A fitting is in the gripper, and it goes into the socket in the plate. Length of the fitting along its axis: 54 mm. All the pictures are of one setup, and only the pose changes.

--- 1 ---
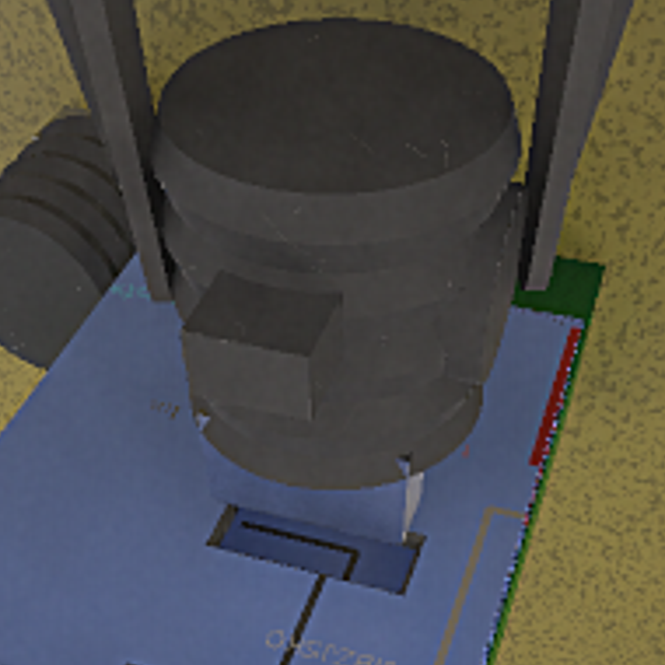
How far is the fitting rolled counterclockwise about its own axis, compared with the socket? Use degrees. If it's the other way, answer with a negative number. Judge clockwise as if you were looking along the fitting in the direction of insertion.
0
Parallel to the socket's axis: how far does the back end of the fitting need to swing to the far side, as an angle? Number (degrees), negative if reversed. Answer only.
0
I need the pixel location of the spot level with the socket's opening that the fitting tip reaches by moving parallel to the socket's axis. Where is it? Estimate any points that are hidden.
[336, 498]
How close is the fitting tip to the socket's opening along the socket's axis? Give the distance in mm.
8.7 mm

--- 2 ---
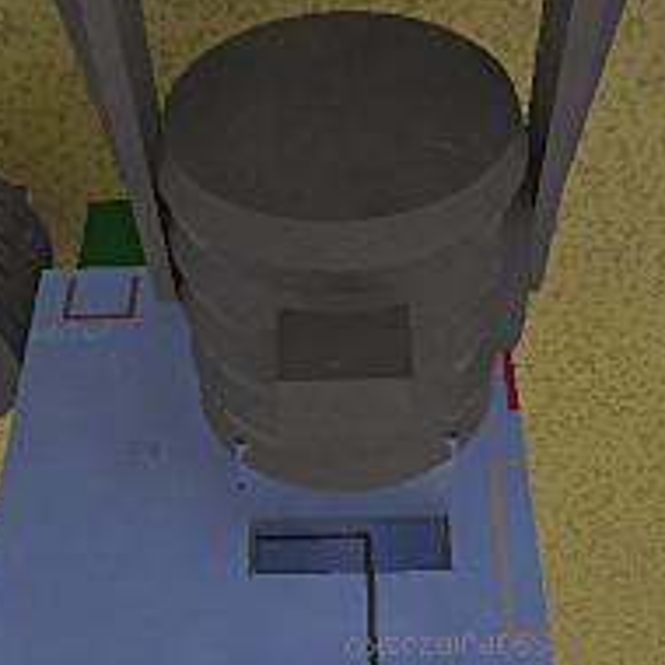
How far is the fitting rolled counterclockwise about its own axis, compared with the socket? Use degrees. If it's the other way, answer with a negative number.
0
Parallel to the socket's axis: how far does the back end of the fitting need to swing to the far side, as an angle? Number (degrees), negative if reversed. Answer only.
0
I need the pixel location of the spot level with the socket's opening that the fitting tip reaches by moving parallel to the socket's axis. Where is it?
[348, 492]
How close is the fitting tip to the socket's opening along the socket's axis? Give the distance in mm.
11.1 mm

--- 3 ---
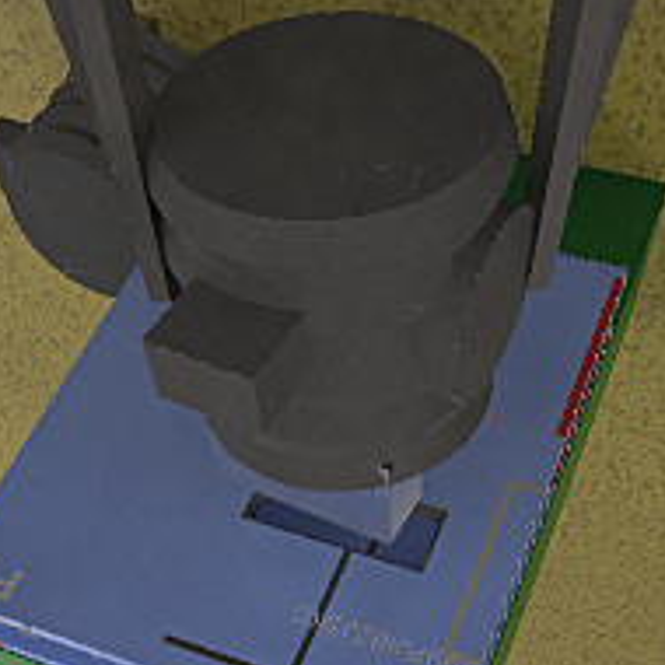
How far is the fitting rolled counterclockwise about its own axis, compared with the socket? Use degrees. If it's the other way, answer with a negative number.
-7
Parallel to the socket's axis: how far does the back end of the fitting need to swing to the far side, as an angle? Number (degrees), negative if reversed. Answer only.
-5
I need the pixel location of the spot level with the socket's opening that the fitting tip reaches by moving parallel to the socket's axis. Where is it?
[353, 496]
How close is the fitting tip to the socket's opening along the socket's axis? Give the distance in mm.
13.2 mm

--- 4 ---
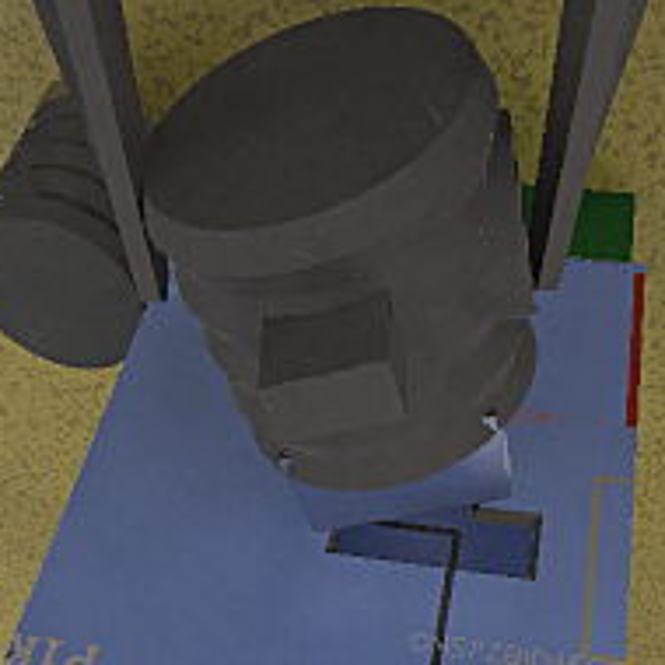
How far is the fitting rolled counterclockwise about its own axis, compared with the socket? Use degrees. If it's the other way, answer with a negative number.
10
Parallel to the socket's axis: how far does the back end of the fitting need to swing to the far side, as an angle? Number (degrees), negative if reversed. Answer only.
0
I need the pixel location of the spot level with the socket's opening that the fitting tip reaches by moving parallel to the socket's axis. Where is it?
[408, 480]
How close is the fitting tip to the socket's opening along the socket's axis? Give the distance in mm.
8.4 mm

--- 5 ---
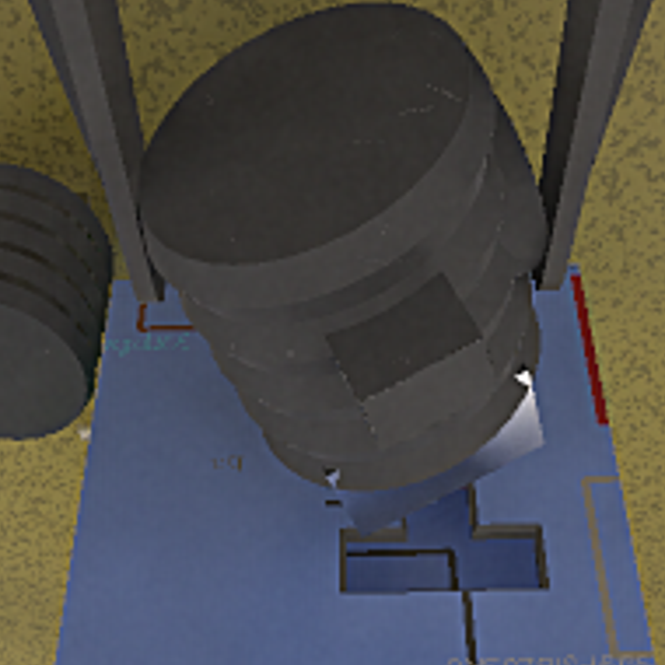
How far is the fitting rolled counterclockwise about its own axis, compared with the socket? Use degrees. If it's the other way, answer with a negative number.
19
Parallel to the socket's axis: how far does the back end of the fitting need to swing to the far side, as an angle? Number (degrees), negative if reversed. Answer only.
6
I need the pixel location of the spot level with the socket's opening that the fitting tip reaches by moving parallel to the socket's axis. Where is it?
[413, 478]
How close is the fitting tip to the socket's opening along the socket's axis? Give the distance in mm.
12.0 mm

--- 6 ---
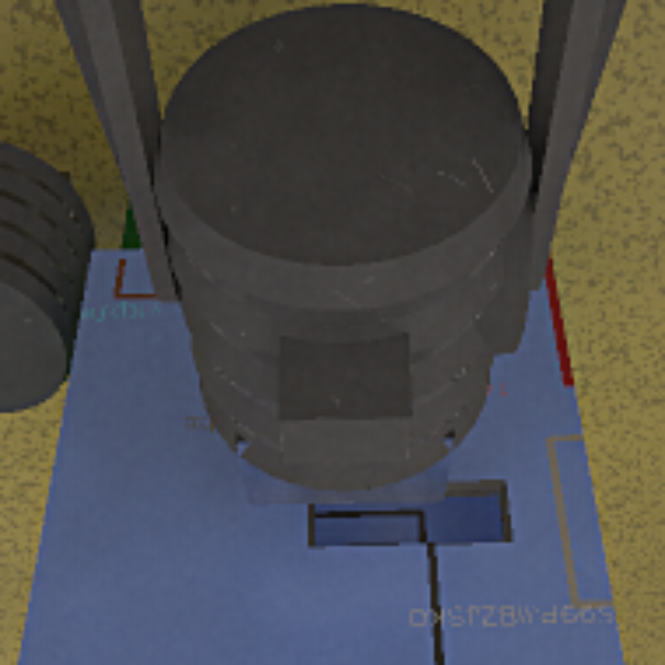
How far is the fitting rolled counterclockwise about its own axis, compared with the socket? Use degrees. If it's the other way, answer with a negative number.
0
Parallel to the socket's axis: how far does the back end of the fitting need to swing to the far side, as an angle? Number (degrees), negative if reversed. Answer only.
8
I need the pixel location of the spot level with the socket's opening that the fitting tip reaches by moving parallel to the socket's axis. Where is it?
[345, 467]
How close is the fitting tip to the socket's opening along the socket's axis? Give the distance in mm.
9.6 mm

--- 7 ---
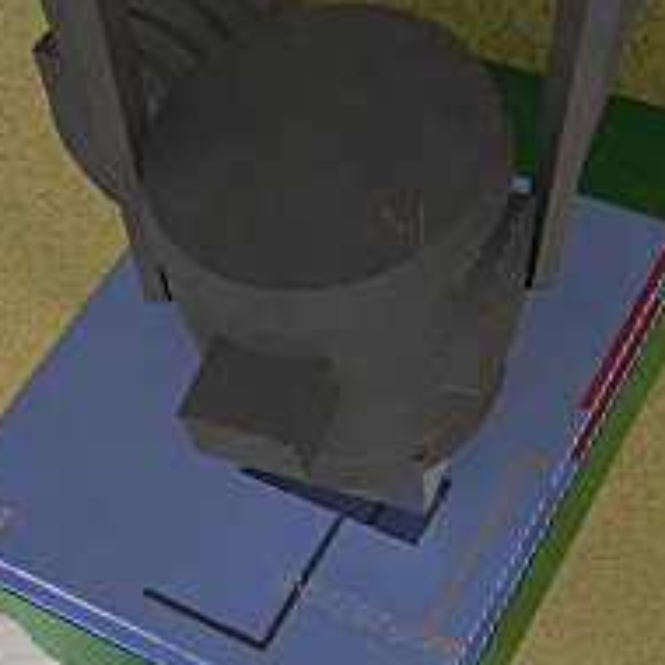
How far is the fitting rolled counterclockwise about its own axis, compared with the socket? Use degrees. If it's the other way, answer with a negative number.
7
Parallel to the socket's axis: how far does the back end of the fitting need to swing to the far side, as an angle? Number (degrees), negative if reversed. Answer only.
4
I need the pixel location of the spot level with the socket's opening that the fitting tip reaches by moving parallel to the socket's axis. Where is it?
[371, 426]
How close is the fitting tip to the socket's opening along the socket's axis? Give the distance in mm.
3.5 mm

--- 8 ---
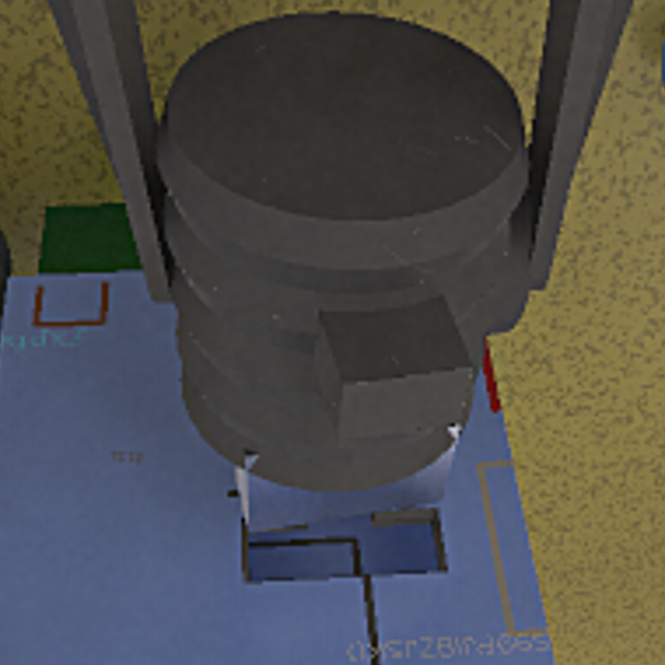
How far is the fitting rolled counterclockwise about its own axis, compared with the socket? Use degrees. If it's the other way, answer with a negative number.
10
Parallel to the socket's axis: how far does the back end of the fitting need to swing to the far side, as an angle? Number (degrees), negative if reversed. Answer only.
0
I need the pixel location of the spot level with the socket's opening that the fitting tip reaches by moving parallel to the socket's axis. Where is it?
[323, 492]
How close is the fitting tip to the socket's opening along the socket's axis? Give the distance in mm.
10.8 mm
